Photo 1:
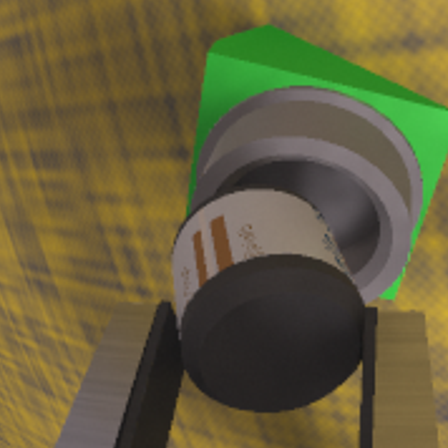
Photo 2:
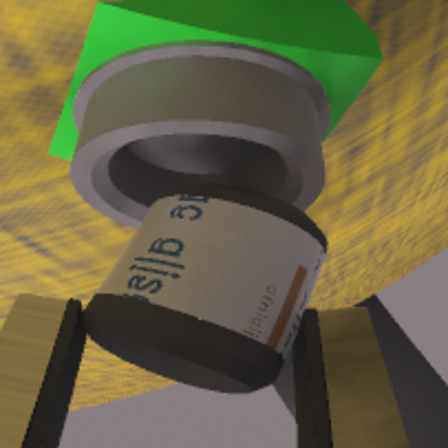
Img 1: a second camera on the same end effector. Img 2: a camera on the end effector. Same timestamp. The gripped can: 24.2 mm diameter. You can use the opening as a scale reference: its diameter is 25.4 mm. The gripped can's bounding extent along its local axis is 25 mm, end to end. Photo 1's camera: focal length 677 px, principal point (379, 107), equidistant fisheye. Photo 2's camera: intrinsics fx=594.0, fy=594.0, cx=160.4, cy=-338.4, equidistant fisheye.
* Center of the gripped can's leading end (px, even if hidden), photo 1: (250, 248)
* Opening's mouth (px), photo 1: (298, 235)
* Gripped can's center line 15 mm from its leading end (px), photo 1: (267, 308)
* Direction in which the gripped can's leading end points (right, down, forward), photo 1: [-0.30, -0.37, 0.88]
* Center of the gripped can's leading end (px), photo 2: (244, 219)
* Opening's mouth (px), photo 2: (196, 188)
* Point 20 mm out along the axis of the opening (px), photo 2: (186, 309)
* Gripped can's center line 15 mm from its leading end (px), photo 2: (201, 306)
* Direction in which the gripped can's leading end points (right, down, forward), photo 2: [0.42, -0.19, 0.89]
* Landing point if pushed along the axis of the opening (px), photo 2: (244, 192)
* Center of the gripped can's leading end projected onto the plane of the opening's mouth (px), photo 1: (256, 229)

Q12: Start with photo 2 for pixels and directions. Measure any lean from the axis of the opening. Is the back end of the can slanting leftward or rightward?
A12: It slants leftward.

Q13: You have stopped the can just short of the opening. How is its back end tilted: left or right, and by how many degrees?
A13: Left, 20°

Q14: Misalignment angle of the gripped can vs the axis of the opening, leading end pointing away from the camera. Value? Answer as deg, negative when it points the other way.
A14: -2

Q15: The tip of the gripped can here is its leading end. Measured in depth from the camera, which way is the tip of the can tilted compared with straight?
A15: Toward the camera

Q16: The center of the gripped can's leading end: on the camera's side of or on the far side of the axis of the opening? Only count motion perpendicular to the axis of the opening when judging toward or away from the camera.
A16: Far side

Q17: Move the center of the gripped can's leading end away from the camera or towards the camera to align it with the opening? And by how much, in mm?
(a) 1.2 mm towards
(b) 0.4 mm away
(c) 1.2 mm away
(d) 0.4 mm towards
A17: a
